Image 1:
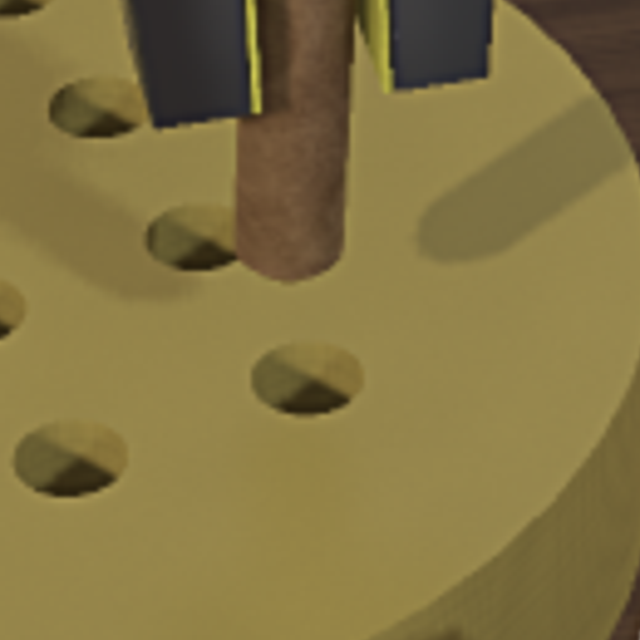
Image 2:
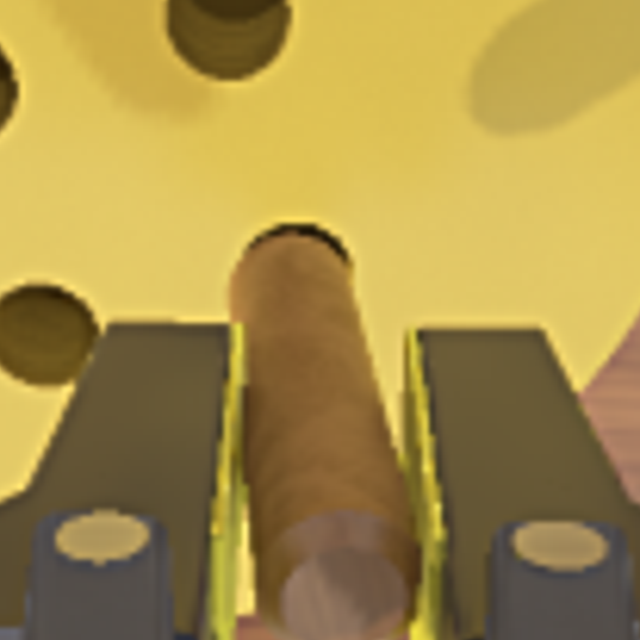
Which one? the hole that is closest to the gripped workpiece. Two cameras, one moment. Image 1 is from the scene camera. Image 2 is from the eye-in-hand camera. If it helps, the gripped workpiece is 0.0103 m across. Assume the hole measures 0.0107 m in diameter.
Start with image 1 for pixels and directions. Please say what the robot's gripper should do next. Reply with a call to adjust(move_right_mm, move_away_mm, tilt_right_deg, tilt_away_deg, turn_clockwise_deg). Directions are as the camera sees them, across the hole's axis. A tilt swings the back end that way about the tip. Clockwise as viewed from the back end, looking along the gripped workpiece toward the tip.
adjust(1.4, -3.7, -4, -1, 0)
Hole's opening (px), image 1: (307, 378)
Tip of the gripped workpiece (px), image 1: (287, 258)
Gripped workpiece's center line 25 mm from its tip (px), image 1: (297, 35)
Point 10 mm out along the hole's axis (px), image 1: (304, 293)
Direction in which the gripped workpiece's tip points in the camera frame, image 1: [-0.04, 0.86, 0.50]
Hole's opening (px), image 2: (295, 278)
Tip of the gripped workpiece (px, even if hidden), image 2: (288, 286)
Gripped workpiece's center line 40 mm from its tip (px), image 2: (332, 537)
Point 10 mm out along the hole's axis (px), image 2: (296, 322)
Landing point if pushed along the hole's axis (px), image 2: (288, 237)
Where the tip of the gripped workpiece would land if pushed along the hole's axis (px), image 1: (291, 353)
